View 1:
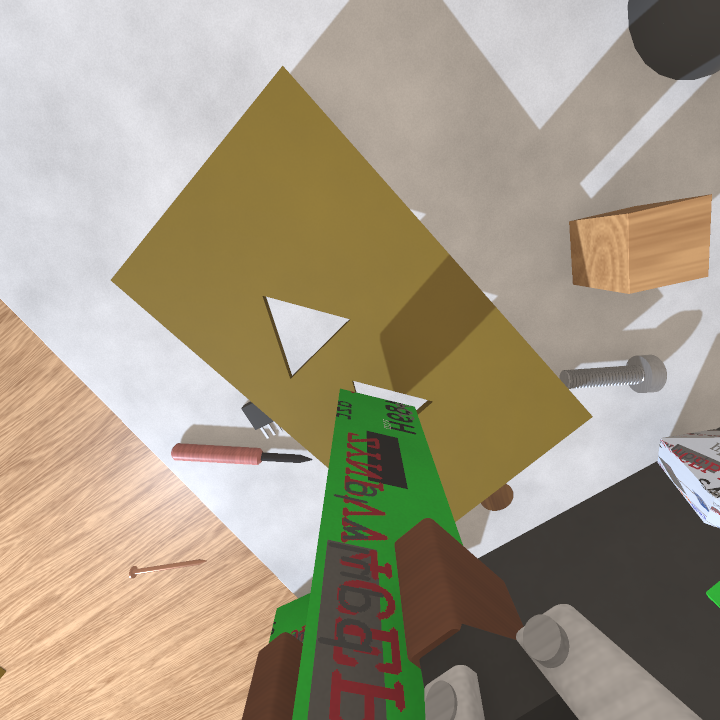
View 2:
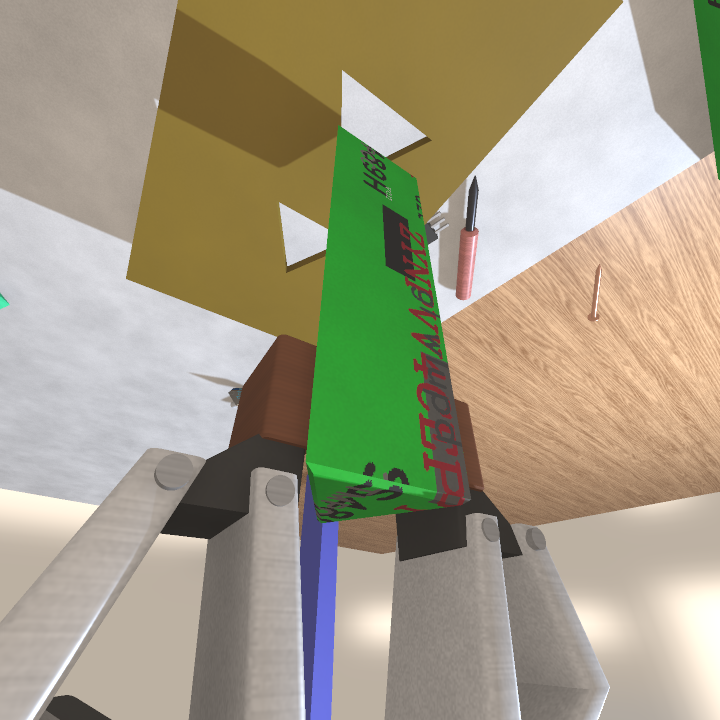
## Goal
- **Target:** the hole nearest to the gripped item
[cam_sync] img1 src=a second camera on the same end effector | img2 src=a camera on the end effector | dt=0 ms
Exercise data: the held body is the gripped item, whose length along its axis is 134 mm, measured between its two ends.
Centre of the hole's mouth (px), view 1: (386, 412)
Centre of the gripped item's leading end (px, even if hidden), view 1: (371, 416)
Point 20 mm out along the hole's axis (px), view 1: (388, 430)
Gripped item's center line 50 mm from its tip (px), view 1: (375, 475)
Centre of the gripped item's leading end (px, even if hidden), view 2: (364, 174)
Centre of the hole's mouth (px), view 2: (371, 136)
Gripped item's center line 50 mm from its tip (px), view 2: (364, 248)
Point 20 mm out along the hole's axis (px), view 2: (372, 158)
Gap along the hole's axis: 14.3 mm
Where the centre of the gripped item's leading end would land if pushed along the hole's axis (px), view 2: (364, 158)
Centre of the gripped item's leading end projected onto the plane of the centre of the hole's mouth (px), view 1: (370, 404)
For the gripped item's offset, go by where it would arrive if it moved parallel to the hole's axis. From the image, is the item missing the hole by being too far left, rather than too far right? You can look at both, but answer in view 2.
Yes
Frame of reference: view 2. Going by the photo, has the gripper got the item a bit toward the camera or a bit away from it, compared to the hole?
A bit away from the camera, 8.9 mm.
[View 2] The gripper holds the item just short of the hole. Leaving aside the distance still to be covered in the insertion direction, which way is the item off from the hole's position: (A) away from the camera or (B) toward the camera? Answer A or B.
A
